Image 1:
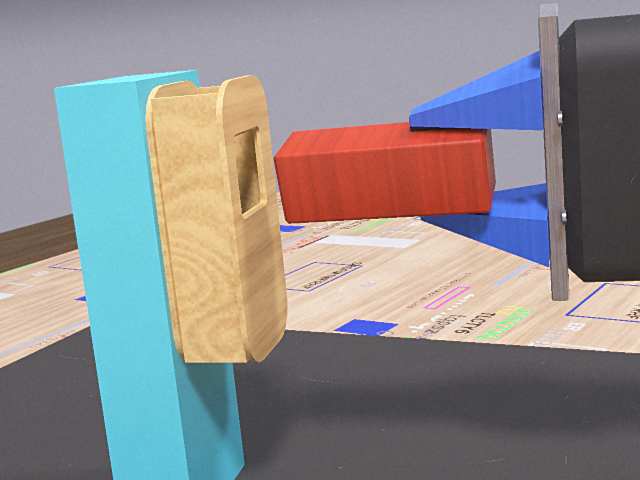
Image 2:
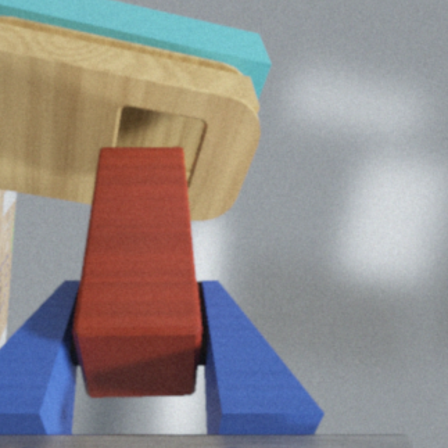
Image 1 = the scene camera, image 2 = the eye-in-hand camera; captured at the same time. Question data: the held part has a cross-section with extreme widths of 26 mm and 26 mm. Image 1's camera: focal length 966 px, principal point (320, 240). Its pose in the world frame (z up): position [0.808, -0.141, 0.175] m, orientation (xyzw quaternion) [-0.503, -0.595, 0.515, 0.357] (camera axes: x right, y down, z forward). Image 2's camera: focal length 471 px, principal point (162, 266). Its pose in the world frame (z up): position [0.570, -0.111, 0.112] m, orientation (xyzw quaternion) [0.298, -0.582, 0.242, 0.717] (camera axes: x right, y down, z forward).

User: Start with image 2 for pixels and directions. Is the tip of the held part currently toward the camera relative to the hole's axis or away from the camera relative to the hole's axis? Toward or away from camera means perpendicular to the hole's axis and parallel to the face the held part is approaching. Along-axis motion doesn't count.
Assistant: Away

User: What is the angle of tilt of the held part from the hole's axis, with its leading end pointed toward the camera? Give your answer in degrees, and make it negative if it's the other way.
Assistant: -1

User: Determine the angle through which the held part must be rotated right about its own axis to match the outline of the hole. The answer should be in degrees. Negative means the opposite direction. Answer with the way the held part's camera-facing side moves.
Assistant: 12

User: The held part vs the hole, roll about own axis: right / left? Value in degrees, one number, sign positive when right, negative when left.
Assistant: -12

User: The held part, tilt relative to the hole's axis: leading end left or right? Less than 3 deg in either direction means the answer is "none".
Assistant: none

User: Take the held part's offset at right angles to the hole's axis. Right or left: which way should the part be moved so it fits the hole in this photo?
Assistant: right

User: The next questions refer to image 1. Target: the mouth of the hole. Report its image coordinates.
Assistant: (251, 171)

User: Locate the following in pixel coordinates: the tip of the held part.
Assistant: (287, 177)

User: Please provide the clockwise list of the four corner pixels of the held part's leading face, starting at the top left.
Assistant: (290, 134), (301, 194), (285, 220), (273, 157)

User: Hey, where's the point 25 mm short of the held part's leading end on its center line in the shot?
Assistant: (356, 172)

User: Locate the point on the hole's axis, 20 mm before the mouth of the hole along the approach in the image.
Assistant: (305, 168)

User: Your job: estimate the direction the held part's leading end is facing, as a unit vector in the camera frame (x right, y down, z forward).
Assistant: [-0.96, 0.05, 0.27]

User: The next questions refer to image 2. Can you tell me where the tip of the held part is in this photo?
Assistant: (142, 180)

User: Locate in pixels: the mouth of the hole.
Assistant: (156, 151)

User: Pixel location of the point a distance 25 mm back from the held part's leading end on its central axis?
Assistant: (141, 230)

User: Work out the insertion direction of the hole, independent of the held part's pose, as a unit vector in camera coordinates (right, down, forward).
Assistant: [0.00, -0.71, 0.71]

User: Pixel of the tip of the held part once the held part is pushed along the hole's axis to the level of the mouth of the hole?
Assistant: (143, 160)

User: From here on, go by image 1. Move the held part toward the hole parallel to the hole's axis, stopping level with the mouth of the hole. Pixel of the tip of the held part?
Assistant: (255, 178)
